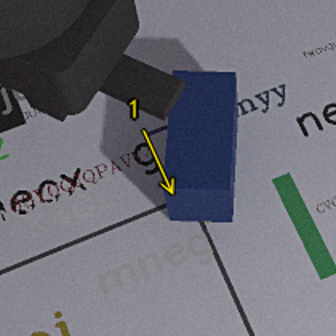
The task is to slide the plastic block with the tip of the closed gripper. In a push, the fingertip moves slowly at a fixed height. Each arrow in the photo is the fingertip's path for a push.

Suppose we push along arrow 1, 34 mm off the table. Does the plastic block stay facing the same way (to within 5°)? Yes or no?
No

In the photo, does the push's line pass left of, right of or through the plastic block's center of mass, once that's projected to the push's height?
Left of it

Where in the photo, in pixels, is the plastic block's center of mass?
(202, 147)

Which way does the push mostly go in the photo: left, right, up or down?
down

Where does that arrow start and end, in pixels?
From (143, 130) to (172, 193)
